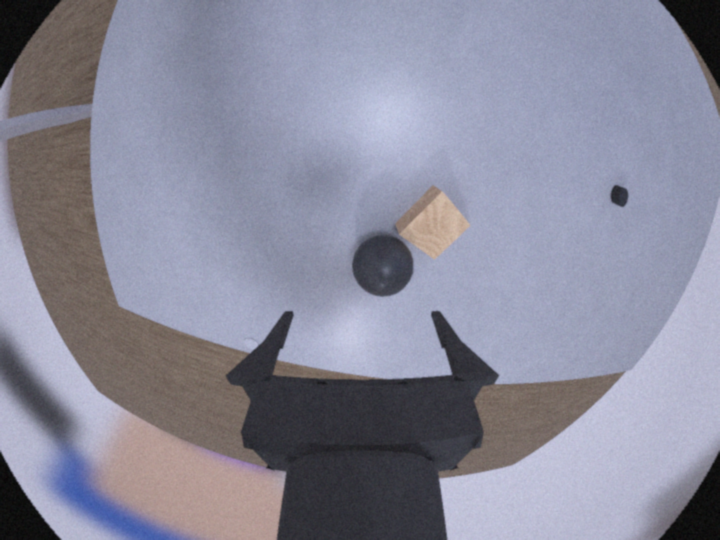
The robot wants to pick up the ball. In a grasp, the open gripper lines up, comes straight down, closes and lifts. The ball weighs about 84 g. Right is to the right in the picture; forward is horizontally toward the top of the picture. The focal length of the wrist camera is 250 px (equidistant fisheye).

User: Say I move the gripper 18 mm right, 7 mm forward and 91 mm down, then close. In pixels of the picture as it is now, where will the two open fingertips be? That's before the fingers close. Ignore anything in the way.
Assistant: [333, 247] and [427, 247]

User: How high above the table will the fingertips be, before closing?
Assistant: 43 mm

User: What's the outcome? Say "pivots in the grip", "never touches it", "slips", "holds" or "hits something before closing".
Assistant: slips

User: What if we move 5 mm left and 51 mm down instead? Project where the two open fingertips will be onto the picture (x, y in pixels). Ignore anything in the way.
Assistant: [301, 274] and [411, 274]

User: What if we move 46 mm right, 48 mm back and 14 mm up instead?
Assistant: [362, 375] and [478, 367]

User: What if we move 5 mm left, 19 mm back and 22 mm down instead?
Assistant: [297, 313] and [414, 313]

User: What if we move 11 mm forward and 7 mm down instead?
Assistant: [293, 293] and [430, 292]
